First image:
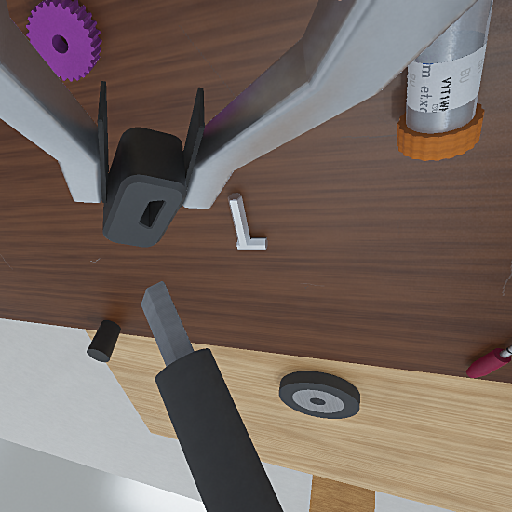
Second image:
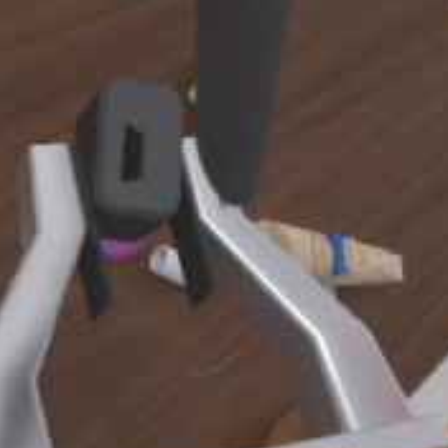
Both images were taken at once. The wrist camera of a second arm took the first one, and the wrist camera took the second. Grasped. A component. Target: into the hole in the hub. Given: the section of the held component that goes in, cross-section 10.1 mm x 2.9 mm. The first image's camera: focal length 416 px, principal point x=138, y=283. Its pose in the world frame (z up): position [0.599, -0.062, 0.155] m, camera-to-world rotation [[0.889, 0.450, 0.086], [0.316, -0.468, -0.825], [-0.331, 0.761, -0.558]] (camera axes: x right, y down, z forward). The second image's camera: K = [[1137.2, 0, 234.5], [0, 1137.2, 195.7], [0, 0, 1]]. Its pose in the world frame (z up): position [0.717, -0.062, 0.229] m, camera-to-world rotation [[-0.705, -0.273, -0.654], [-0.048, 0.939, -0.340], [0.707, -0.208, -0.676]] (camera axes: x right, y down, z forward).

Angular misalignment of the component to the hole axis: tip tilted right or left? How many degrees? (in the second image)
Right, 21 degrees
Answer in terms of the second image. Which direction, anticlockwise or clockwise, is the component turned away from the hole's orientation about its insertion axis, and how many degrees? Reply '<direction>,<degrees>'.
anticlockwise,11
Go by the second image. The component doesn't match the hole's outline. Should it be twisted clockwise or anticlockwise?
clockwise
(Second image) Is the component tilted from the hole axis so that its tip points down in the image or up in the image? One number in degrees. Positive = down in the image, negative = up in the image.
2
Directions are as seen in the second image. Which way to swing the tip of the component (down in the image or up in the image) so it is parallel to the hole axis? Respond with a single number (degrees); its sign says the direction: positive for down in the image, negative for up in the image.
-2
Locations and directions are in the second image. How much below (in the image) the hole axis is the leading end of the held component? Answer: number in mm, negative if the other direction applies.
12.9
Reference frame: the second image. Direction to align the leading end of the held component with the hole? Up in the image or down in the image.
Up
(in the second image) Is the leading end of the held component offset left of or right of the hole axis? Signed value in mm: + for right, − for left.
4.8
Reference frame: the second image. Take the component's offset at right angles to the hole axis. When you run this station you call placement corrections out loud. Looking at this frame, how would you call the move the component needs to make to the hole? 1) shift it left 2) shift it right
1
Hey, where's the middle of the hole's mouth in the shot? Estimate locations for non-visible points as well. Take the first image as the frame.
x=150, y=214
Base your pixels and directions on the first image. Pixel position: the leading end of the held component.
x=151, y=294
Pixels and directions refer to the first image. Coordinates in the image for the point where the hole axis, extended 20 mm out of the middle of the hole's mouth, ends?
x=153, y=288
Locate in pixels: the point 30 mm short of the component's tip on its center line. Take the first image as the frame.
x=224, y=468
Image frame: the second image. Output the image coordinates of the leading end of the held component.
x=225, y=176
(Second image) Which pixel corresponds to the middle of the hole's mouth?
x=133, y=153
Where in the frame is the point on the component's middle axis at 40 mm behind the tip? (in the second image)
x=236, y=50
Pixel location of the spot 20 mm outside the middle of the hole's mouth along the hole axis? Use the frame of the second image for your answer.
x=175, y=111
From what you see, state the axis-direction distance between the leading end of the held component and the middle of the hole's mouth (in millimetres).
28.7 mm
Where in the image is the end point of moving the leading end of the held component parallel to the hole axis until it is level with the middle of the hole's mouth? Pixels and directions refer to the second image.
x=158, y=229
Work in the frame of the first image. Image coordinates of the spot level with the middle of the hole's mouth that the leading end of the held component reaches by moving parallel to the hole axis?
x=146, y=173
